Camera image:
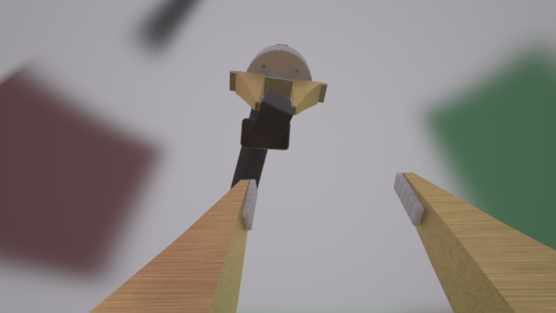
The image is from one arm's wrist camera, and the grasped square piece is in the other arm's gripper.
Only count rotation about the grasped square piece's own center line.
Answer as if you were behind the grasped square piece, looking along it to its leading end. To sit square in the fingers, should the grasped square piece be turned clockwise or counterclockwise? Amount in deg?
17.6 deg clockwise

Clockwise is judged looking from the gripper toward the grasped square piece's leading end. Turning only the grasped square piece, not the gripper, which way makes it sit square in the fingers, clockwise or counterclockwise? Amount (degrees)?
17.6 deg clockwise

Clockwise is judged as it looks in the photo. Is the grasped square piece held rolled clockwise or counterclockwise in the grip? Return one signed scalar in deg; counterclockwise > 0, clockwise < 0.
-17.6
